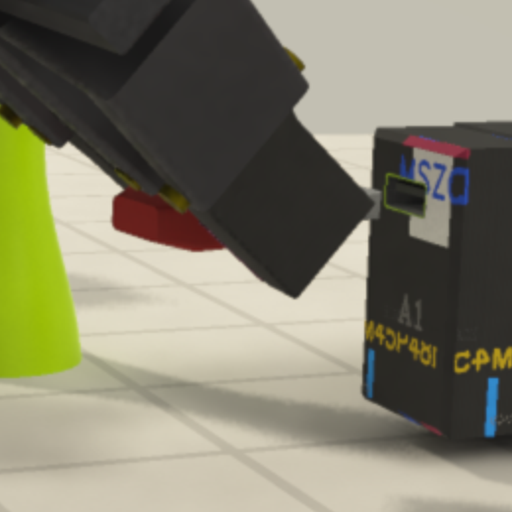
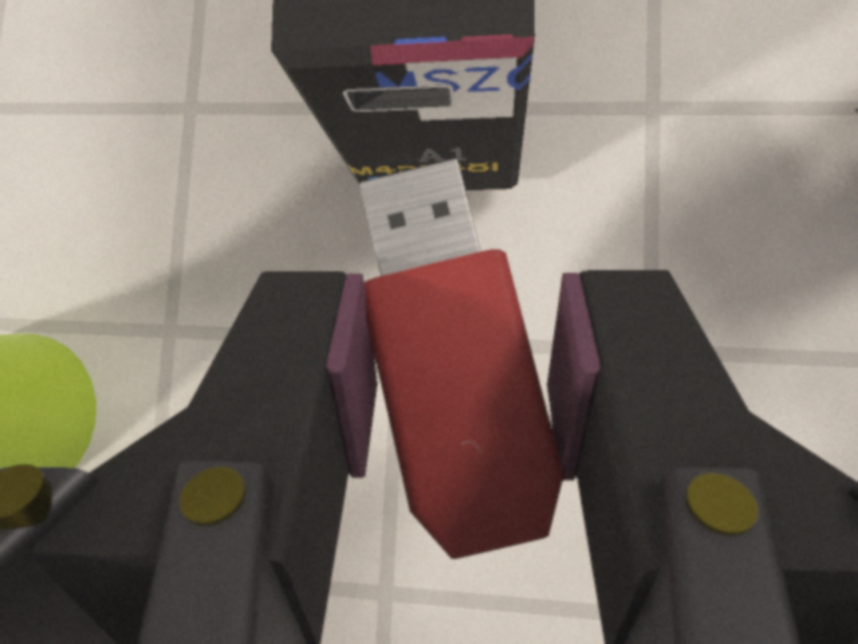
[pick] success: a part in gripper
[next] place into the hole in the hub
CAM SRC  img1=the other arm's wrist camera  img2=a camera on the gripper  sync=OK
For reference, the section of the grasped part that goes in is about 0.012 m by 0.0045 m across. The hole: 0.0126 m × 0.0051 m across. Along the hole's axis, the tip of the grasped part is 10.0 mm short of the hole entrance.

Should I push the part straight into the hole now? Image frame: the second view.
No. Swing the part's rear end 13.7° left and 2.1° farther from the camera, pivoting on its tip. Roll it 3.0° counterclockwise, as seen from its rear end. Shift the part 1.2 mm left. Then guide it straight in.
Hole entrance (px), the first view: [405, 195]
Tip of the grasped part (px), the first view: [355, 198]
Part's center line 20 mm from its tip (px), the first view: [260, 207]
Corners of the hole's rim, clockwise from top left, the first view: [387, 174], [426, 185], [424, 217], [385, 205]
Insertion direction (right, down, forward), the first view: [0.89, -0.08, 0.45]
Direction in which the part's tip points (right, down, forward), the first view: [0.75, -0.13, 0.64]
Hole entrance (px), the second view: [400, 98]
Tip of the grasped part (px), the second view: [409, 176]
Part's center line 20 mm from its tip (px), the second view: [448, 335]
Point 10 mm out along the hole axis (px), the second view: [399, 177]
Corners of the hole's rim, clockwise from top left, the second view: [345, 91], [449, 86], [452, 106], [354, 110]
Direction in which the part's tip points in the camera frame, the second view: [-0.23, -0.96, 0.13]
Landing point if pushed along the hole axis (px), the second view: [410, 98]
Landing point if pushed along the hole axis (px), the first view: [409, 196]

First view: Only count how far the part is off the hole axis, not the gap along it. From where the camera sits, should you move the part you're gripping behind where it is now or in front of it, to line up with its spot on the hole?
Behind

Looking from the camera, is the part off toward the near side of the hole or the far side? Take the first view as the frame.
Near side
